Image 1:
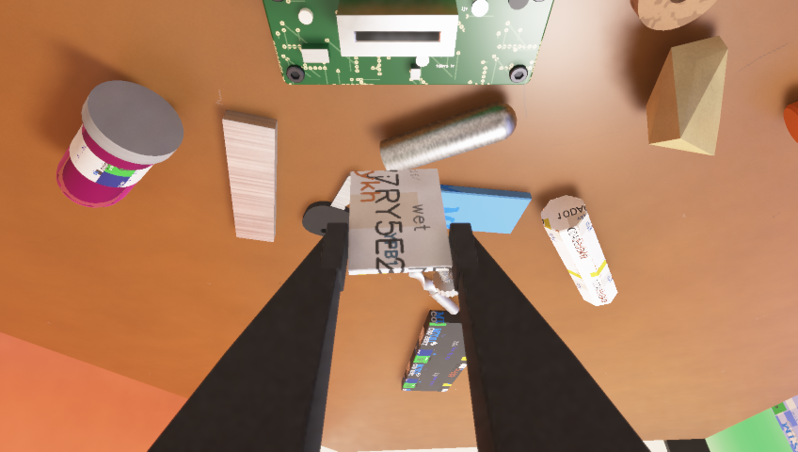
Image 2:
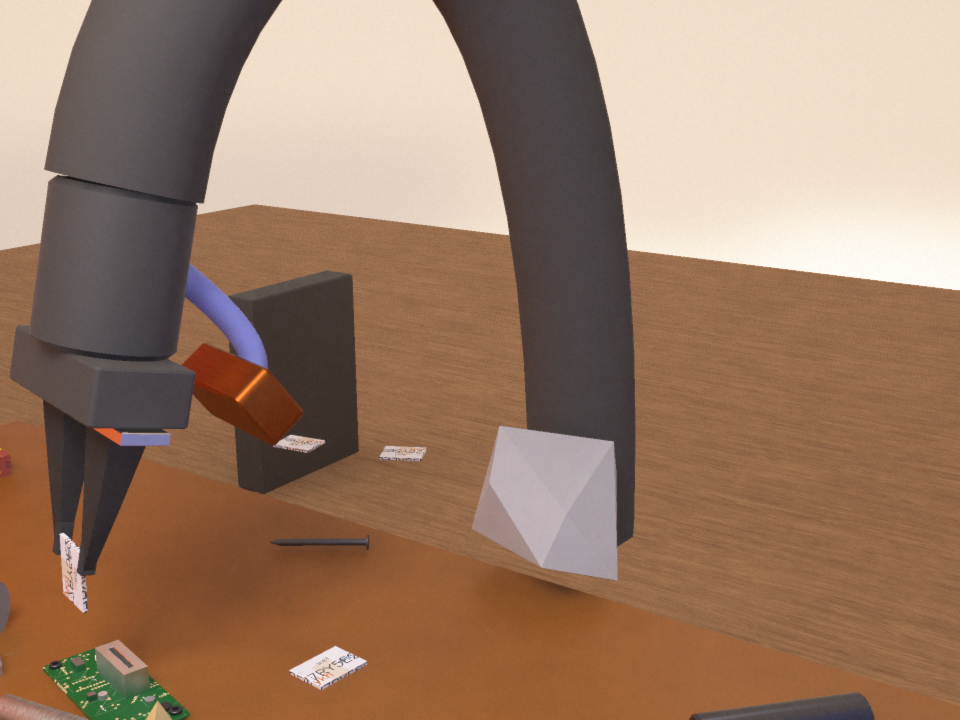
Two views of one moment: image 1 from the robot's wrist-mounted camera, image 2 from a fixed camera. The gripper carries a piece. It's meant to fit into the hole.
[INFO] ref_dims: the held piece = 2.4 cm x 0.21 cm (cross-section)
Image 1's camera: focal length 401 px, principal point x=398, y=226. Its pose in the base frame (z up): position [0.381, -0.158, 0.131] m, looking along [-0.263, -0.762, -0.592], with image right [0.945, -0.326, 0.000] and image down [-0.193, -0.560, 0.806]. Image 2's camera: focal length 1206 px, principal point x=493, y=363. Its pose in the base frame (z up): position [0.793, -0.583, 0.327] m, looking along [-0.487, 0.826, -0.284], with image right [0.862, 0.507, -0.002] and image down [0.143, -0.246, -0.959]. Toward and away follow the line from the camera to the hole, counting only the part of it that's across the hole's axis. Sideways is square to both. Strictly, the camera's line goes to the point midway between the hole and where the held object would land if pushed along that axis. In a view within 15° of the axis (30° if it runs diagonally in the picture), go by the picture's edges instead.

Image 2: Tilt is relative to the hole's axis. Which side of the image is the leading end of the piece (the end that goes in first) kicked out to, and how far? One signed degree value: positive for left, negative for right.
2°
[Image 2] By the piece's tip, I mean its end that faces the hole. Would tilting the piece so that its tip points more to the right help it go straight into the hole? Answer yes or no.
yes
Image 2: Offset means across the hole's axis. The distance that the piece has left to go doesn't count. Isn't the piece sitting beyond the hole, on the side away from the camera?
No
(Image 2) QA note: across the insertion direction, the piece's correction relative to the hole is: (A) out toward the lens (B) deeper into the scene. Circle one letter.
B
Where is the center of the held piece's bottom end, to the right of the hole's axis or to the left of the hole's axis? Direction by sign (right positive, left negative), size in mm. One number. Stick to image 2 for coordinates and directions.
-18.3
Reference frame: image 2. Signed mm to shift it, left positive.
-18.3 mm
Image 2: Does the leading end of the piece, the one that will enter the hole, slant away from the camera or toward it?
away
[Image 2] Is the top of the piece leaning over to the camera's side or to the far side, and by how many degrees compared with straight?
To the camera's side, 2 degrees.
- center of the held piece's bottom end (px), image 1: x=394, y=172
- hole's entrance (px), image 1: x=397, y=36
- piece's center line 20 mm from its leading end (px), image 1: x=397, y=229
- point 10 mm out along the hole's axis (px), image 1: x=397, y=55
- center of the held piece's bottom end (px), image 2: x=75, y=602
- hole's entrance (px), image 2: x=121, y=656
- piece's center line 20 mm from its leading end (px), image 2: x=73, y=565
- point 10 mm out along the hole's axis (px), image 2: x=119, y=638
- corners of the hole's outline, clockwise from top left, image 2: x=108, y=648, x=113, y=646, x=134, y=665, x=129, y=667
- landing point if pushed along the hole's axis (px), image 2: x=82, y=669
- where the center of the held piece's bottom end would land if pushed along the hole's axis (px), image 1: x=394, y=93
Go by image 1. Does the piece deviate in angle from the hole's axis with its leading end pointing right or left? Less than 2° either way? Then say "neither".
left
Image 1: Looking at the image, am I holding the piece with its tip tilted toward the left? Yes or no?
Yes
